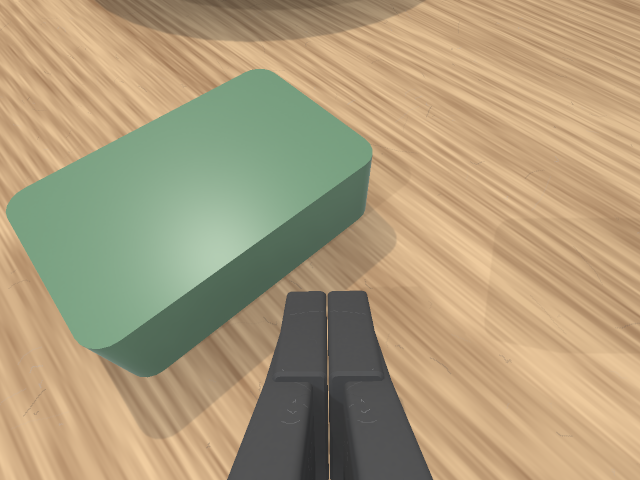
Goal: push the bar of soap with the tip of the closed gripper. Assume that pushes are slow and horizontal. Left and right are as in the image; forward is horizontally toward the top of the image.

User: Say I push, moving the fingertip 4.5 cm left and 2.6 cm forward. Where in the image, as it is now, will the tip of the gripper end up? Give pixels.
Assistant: [149, 240]

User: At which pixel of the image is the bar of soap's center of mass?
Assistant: [209, 204]

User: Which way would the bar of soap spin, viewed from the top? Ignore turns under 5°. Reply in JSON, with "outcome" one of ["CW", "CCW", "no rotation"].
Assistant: {"outcome": "CW"}
